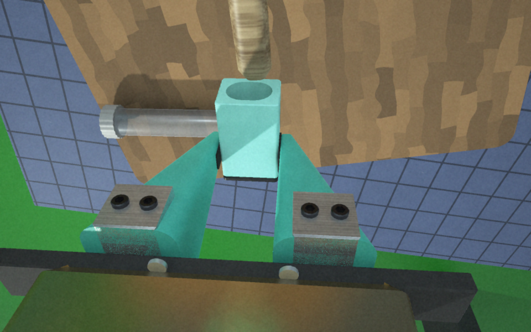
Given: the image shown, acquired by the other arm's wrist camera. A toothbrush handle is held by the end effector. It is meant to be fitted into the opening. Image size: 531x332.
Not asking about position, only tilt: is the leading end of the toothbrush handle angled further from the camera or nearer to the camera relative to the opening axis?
Further

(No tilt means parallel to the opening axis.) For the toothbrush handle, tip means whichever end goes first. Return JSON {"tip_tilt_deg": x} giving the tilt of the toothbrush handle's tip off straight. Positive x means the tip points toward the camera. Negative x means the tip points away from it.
{"tip_tilt_deg": -5}

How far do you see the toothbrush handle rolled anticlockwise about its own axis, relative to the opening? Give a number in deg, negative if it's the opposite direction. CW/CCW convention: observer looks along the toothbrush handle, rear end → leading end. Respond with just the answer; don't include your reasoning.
2

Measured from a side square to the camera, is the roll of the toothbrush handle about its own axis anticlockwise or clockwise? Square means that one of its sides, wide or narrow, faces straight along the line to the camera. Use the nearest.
Clockwise

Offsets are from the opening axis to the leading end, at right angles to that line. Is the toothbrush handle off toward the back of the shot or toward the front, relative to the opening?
Toward the front

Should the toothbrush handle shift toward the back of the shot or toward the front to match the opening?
Toward the back

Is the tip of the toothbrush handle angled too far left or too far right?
Too far right

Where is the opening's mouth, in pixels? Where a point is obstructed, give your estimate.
(249, 90)

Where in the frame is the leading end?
(255, 76)

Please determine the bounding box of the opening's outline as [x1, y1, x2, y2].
[225, 81, 272, 100]

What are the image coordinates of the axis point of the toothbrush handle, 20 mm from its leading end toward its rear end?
(250, 23)

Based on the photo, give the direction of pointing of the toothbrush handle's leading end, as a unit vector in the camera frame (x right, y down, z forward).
[0.07, 0.68, 0.73]

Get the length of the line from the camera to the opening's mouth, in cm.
14.4 cm

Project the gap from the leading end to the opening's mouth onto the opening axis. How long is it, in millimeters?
6.9 mm

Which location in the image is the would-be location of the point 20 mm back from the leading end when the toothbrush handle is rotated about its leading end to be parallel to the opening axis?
(254, 21)

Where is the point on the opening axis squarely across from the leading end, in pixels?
(248, 74)

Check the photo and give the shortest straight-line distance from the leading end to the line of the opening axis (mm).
3.4 mm
